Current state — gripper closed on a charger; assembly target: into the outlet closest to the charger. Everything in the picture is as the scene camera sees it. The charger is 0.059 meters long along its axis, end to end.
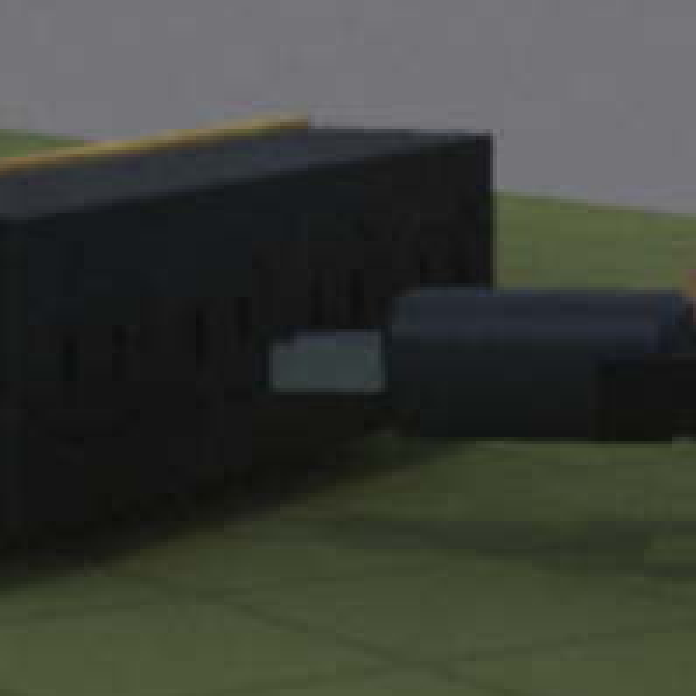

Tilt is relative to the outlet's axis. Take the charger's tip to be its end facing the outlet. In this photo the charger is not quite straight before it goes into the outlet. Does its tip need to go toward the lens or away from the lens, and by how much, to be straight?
Away from the lens, 13°
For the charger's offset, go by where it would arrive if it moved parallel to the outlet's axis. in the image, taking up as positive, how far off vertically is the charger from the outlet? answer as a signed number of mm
-4 mm
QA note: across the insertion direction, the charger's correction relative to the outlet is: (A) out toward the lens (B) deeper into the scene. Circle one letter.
A
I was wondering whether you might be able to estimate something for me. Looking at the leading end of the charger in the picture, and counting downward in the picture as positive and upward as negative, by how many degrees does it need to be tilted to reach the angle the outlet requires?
-3°
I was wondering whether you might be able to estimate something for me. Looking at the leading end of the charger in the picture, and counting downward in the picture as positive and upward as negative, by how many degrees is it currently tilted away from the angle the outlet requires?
+3°
